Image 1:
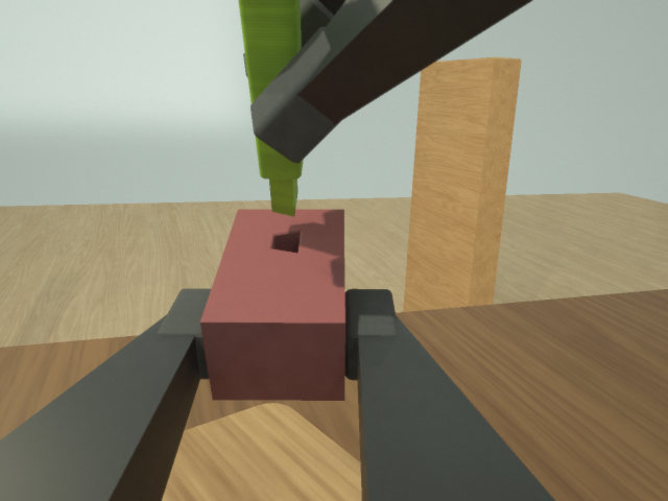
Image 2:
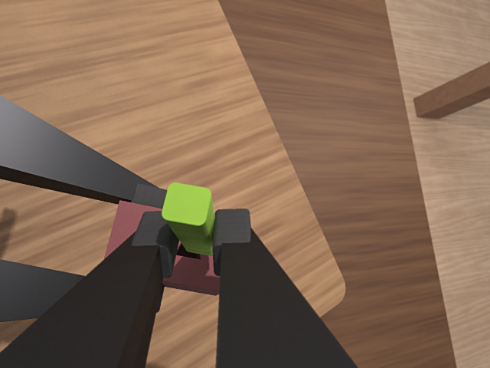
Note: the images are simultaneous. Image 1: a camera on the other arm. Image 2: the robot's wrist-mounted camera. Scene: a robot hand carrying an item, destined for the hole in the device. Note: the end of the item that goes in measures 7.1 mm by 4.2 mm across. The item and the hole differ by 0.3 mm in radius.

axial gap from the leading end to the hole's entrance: 5 mm
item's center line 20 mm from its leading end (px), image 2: [197, 231]
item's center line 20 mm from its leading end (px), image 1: [278, 106]
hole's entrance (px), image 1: [286, 241]
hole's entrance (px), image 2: [189, 249]
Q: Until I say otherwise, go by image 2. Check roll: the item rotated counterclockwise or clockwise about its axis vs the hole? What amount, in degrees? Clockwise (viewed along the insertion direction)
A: 2 degrees clockwise
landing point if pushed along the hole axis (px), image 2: [201, 250]
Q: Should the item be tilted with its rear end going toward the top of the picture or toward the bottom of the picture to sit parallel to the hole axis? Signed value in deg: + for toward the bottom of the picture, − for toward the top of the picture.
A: 1
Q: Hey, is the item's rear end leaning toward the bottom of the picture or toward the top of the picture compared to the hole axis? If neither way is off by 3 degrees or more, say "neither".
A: neither
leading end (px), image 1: [284, 204]
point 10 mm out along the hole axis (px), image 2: [192, 243]
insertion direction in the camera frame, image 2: [-0.22, 0.32, 0.92]
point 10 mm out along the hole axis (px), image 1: [283, 191]
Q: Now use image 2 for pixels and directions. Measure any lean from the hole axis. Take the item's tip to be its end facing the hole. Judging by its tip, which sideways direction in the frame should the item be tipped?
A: Left
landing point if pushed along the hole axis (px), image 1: [286, 230]
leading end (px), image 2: [203, 247]
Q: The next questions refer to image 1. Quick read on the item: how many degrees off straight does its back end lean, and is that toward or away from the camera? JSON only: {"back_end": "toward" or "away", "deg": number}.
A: {"back_end": "toward", "deg": 12}
